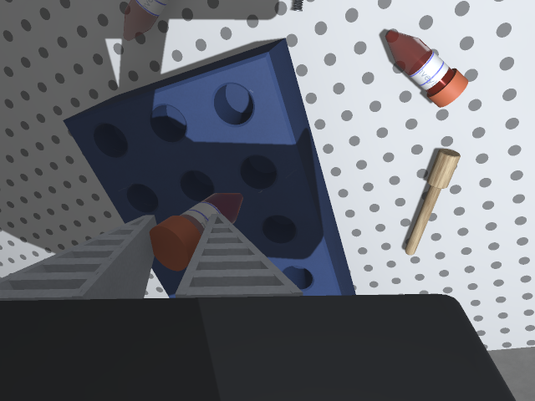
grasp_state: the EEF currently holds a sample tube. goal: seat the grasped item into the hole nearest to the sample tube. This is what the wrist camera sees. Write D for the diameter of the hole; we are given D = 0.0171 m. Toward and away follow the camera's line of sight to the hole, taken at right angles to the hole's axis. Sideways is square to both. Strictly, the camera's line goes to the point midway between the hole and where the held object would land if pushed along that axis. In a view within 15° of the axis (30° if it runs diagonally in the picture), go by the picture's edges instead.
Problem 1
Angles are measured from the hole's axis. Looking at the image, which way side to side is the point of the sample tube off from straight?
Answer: Right

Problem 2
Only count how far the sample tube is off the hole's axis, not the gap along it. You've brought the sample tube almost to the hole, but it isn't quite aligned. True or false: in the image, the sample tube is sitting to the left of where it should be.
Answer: True

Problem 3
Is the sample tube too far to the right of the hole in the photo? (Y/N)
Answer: N

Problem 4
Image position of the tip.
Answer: [239, 196]

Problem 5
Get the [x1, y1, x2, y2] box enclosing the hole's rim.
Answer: [239, 156, 276, 190]

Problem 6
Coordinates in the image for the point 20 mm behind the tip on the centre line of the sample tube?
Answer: [209, 218]

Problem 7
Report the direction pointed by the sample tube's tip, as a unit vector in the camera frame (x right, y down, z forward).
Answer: [0.48, -0.41, 0.78]

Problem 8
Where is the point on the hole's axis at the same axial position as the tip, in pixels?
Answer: [246, 197]

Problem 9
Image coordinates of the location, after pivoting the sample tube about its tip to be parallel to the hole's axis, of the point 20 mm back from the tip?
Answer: [225, 224]

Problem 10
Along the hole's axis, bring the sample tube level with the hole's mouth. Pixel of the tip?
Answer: [251, 172]
